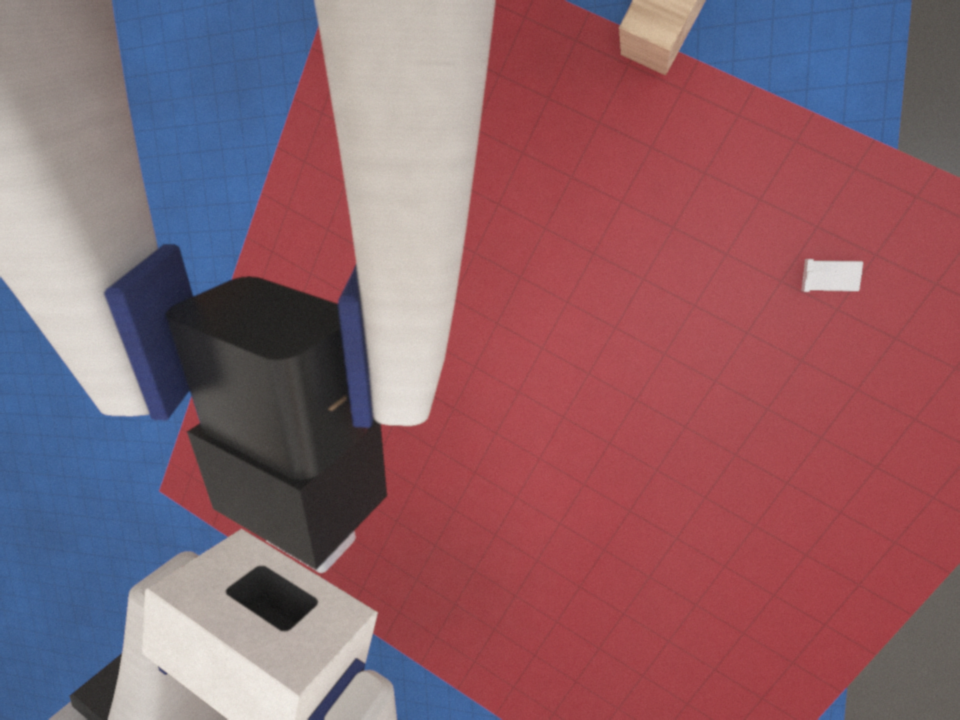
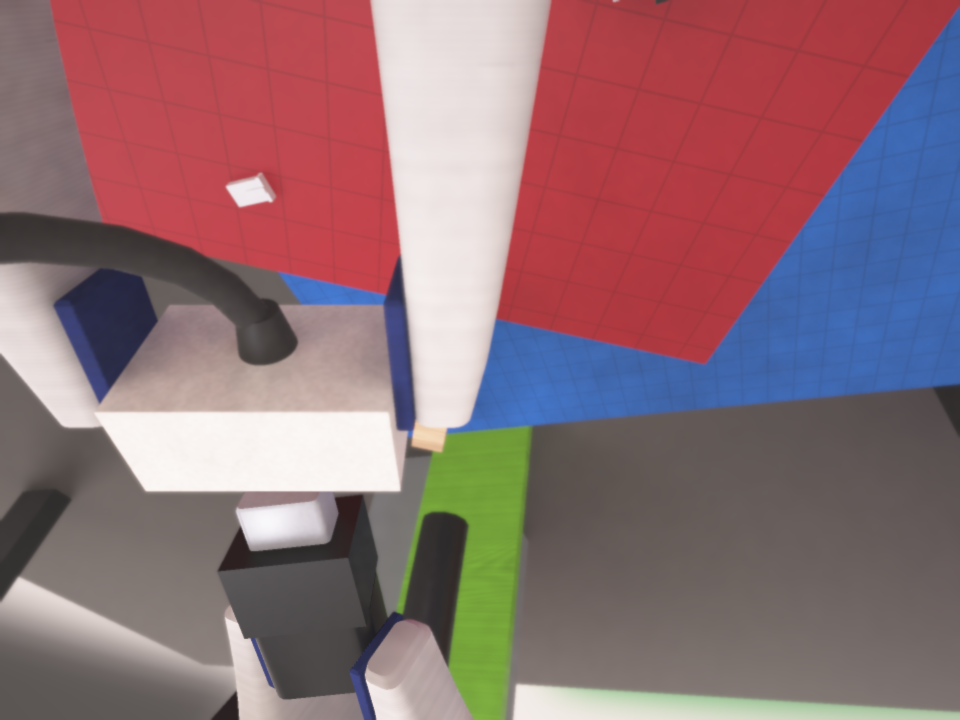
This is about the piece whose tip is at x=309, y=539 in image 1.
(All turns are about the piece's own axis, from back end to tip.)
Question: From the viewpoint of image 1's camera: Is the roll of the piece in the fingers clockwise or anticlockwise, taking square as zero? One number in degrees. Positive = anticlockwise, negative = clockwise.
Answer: -29

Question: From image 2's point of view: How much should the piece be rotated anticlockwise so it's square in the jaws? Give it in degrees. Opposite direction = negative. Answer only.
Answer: -29

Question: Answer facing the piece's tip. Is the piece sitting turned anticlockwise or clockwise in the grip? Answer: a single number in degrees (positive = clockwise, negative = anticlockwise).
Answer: -29
